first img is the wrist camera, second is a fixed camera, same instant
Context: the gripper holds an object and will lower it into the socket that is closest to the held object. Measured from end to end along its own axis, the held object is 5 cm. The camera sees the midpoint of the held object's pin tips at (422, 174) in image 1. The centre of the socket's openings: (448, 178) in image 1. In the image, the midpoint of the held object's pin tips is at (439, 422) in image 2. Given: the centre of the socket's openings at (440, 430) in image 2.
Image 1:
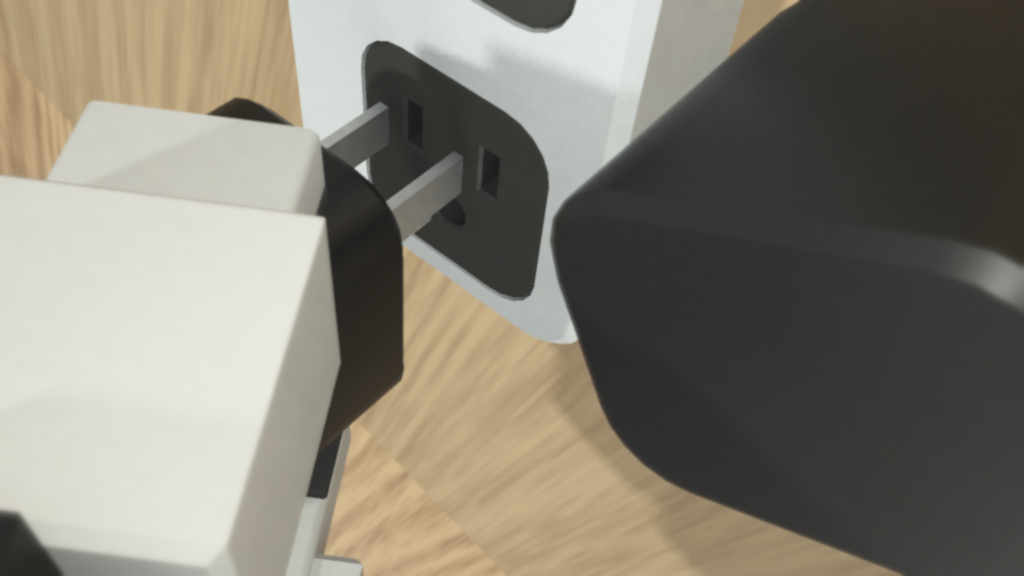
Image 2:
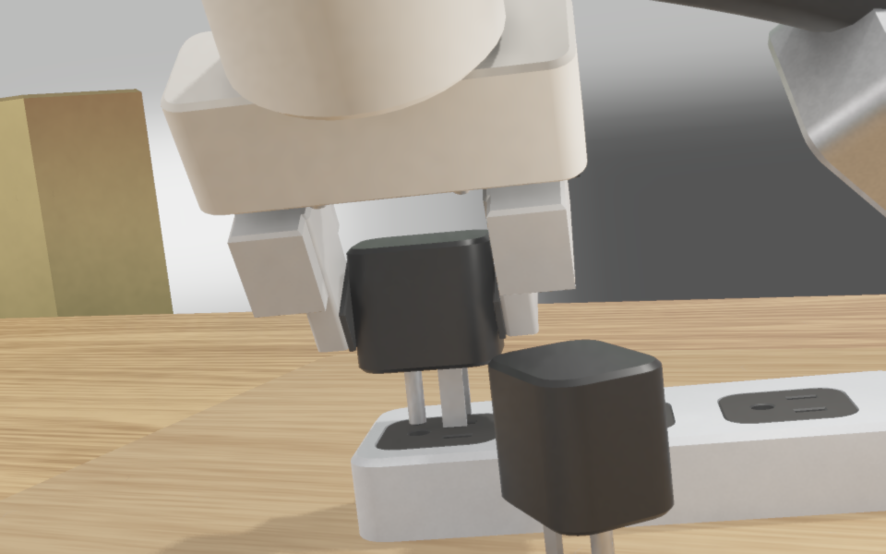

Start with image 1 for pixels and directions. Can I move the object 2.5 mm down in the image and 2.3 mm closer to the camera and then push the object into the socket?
Yes. It's already straight, so go ahead.

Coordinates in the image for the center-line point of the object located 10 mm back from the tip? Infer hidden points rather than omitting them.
(367, 214)

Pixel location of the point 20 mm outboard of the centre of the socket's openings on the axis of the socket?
(337, 265)

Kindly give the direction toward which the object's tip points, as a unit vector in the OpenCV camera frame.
[0.64, -0.57, 0.52]

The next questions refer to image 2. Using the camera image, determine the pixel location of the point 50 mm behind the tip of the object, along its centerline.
(420, 240)

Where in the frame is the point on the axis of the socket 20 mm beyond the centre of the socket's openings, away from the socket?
(432, 358)

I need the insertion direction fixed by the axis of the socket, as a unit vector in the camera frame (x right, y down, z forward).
[0.11, 0.98, 0.14]

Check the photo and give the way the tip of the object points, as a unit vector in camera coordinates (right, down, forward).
[0.10, 0.99, 0.13]

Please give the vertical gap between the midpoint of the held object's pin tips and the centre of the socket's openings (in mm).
1.5 mm

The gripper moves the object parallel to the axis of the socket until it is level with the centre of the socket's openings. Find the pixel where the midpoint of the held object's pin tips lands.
(439, 427)

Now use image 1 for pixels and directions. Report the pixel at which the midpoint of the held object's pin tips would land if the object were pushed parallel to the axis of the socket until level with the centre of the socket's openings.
(429, 168)

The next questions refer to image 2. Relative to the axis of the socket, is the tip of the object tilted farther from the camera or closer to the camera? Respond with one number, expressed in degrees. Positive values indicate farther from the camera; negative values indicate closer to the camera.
0
